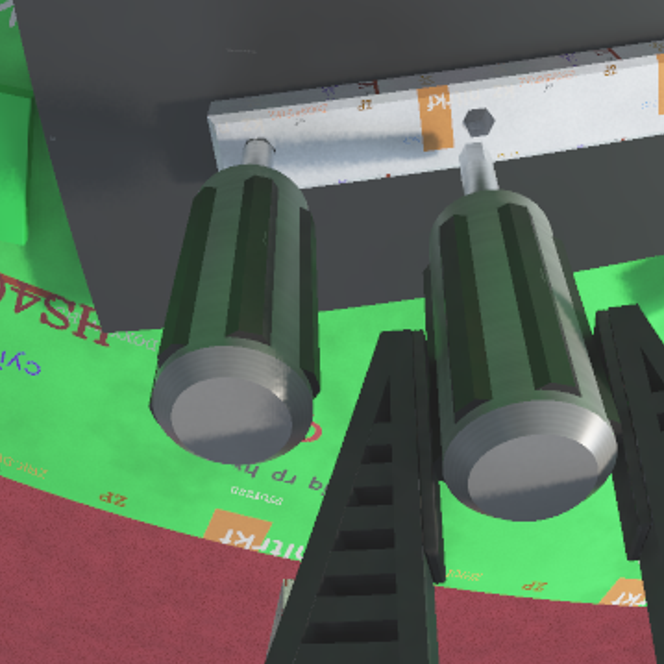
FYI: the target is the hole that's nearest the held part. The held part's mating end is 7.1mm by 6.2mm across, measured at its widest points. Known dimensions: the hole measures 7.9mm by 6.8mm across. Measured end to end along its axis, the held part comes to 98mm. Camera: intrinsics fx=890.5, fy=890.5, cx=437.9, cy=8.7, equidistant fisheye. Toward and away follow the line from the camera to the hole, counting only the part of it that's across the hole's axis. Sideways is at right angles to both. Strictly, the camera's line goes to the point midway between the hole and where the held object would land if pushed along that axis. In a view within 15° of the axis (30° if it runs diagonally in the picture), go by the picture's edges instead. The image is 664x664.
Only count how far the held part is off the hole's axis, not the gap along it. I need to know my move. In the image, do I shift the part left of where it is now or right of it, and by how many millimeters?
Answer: Right of it, 3.6 mm
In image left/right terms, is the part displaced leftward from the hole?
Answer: Yes
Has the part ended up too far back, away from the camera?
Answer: Yes
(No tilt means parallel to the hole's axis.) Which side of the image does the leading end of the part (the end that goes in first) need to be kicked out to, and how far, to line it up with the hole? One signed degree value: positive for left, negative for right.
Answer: 5.2°
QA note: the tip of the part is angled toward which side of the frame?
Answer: Right
